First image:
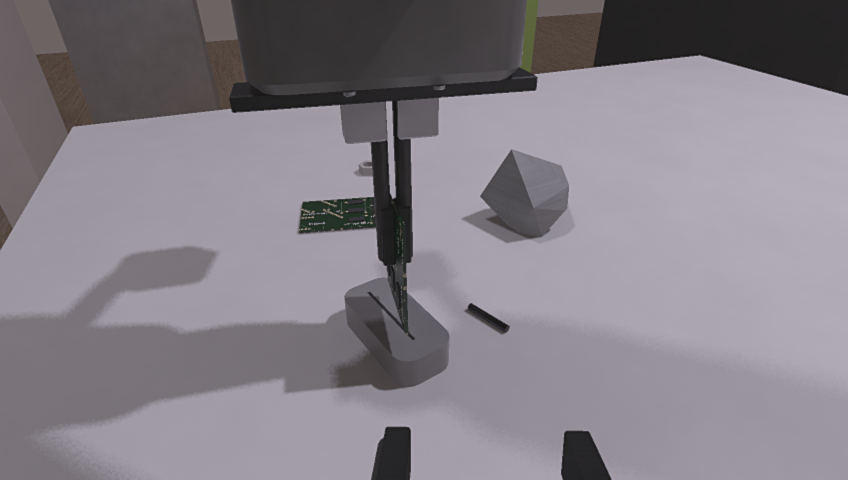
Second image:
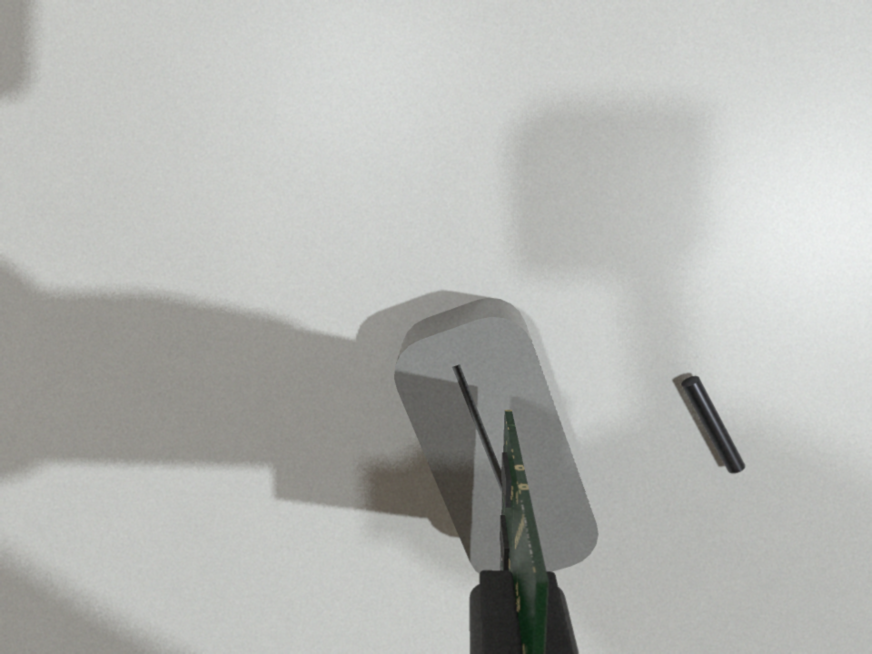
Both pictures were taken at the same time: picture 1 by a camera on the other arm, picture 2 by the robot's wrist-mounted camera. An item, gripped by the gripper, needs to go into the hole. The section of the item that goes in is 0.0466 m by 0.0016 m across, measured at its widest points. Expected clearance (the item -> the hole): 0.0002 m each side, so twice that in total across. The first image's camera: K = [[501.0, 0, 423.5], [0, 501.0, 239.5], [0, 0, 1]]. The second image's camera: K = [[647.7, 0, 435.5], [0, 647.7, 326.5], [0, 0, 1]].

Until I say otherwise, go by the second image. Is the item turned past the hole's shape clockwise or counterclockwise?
clockwise
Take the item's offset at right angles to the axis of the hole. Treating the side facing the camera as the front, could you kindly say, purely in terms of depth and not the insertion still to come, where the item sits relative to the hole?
Behind it
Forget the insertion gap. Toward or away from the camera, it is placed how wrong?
Too far away from the camera
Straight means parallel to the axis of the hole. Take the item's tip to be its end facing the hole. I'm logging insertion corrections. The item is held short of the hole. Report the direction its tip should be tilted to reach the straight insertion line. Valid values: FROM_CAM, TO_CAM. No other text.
TO_CAM
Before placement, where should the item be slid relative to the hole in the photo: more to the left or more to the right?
It should be slid more to the left.
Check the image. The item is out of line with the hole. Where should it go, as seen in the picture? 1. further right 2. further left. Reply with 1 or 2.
2
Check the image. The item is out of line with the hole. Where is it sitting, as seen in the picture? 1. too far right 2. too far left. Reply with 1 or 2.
1
